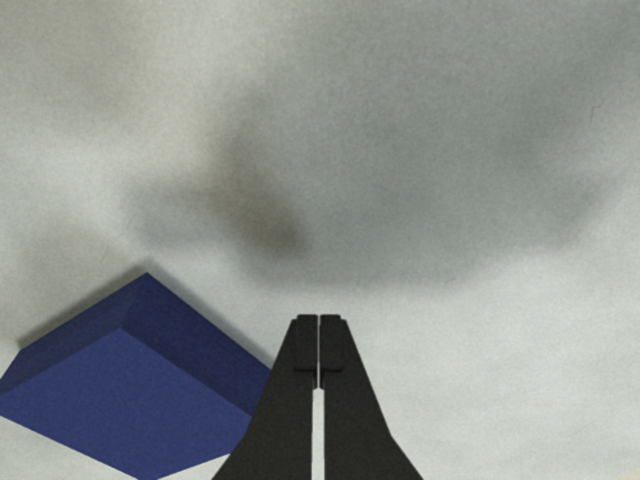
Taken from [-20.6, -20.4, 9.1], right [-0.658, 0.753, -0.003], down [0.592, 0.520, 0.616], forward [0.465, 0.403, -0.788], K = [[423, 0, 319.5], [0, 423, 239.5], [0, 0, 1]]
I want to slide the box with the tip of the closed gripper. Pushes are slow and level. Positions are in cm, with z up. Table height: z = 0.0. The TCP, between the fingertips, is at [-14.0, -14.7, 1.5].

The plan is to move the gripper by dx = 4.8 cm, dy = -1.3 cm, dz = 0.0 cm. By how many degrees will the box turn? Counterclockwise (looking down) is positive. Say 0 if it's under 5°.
0

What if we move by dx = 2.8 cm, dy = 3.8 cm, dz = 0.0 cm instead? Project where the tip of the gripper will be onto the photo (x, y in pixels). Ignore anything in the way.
[349, 415]

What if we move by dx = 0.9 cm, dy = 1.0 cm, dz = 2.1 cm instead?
[323, 427]
